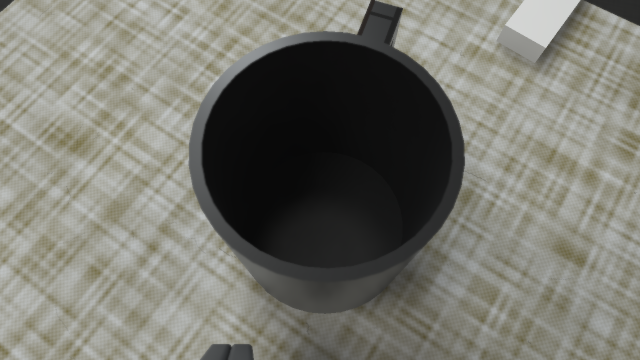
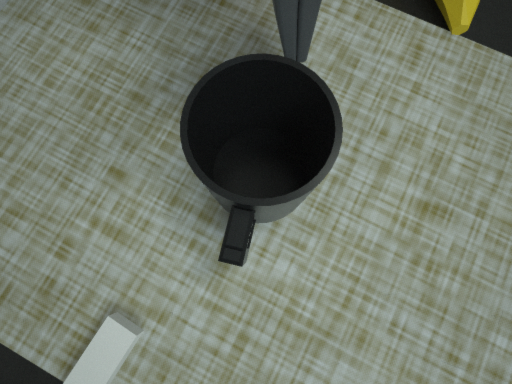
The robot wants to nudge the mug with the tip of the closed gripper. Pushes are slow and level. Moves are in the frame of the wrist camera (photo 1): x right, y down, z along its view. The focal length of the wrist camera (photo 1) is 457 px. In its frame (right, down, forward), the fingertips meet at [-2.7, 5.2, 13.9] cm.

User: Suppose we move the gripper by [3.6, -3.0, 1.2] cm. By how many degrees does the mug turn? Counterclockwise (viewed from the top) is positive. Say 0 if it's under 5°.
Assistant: 19
